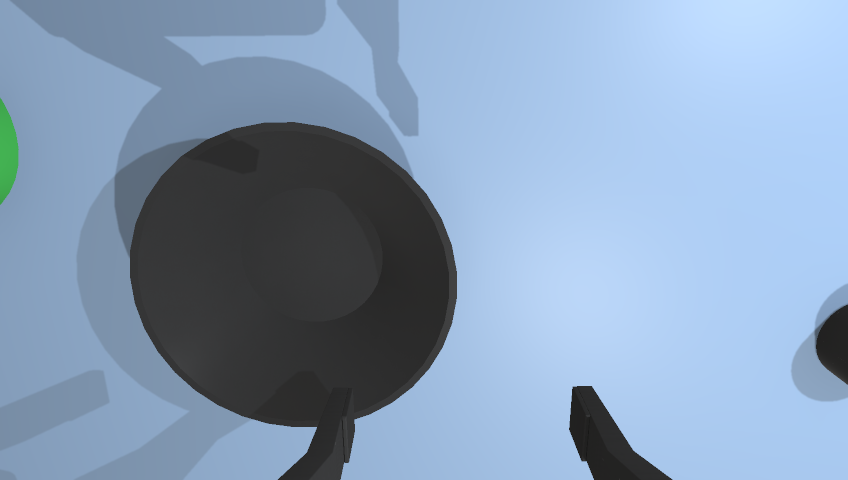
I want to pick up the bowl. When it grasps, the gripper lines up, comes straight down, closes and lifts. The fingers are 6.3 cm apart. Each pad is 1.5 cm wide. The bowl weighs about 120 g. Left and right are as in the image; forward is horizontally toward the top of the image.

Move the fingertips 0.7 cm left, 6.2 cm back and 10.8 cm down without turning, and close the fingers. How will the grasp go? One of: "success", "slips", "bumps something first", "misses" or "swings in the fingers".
bumps something first
